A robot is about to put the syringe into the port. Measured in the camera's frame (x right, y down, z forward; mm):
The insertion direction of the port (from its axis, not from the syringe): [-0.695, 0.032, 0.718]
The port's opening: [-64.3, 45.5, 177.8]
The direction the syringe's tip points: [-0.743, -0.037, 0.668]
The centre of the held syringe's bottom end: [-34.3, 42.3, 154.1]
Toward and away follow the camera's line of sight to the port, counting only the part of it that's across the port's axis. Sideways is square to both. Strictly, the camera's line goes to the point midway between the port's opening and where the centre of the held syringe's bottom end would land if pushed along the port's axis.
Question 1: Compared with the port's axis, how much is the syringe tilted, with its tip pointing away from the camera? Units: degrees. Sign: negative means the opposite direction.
-5
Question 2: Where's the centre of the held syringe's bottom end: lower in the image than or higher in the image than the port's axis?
higher
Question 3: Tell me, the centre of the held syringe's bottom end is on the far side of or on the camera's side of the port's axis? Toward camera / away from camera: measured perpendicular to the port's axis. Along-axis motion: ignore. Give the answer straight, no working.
far side
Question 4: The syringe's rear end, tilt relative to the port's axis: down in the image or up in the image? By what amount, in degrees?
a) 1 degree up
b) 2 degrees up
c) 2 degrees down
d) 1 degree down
c
